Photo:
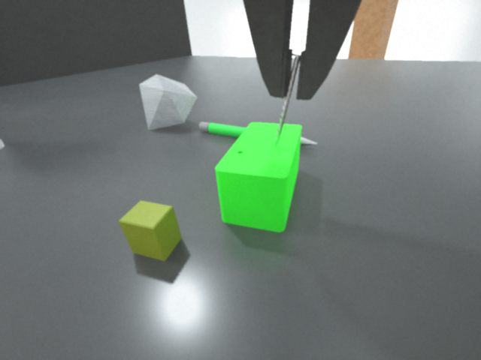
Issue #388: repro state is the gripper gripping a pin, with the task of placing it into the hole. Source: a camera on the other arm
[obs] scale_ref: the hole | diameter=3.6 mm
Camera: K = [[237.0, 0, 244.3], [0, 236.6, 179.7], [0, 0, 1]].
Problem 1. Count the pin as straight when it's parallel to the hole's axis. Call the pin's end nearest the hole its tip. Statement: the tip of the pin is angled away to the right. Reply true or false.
false

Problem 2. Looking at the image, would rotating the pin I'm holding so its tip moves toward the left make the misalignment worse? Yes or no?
Yes

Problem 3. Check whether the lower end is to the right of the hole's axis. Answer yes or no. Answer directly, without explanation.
yes

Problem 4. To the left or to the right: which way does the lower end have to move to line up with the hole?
left

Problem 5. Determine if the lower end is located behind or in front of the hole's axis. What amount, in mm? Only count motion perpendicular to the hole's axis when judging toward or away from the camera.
6 mm behind

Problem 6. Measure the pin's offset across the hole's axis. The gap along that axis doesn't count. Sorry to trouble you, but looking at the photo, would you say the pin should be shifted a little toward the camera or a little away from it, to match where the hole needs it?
toward

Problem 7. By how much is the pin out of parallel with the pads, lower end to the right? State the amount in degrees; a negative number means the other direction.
-9
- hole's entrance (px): (240, 152)
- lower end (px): (275, 146)
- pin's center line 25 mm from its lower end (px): (285, 106)
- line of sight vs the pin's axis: 68 degrees
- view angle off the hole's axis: 64 degrees
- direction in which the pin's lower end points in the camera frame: [-0.16, 0.84, 0.52]
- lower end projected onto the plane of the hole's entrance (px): (275, 147)
